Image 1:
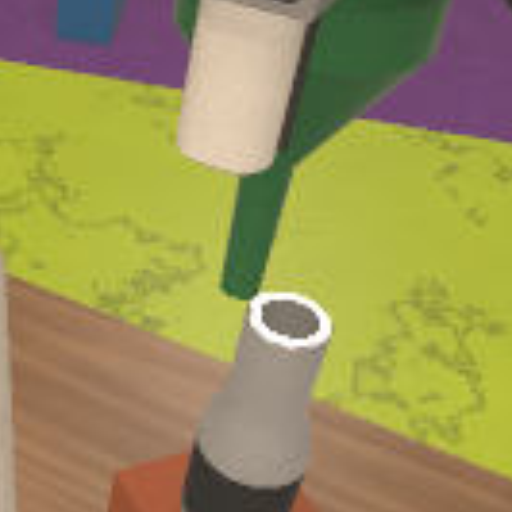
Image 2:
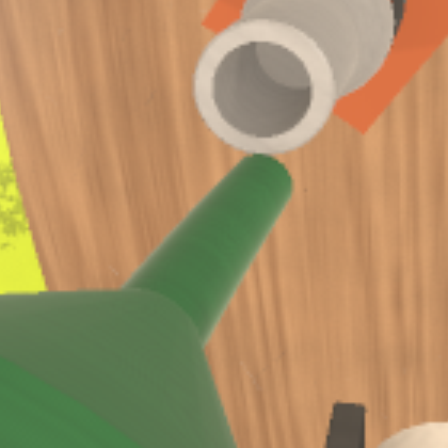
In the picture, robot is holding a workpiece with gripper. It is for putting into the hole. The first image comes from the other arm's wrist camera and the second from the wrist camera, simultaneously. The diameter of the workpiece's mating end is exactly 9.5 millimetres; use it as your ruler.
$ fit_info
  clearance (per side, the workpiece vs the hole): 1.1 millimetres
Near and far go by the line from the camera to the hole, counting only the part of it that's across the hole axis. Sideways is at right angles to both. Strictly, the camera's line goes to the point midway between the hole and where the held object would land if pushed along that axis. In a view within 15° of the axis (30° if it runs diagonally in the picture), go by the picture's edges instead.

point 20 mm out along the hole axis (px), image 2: [209, 153]
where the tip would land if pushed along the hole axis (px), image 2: [266, 175]

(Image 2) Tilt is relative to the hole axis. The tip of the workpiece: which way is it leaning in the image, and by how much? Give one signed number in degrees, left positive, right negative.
-4°

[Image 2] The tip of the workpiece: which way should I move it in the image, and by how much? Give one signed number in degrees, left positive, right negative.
4°
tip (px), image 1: [239, 288]
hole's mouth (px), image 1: [289, 318]

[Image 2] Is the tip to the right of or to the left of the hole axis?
right

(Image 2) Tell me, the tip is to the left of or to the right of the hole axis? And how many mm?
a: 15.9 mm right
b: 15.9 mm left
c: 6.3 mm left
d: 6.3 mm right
d
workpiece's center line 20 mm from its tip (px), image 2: [193, 274]
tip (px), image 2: [262, 183]
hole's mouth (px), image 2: [261, 90]

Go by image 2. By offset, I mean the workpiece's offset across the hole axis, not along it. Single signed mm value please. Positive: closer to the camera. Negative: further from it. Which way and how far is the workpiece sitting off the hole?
-8.7
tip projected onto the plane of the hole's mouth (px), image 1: [237, 297]

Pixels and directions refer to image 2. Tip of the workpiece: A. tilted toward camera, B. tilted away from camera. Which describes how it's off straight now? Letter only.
A

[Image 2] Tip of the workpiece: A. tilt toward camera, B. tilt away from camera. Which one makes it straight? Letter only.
B
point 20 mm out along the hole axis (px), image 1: [312, 239]
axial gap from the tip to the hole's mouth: 2.4 mm
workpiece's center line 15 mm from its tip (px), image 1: [253, 225]

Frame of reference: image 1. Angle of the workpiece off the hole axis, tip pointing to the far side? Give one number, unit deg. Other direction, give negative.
-7

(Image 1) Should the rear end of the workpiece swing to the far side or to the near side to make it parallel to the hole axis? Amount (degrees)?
7° to the near side
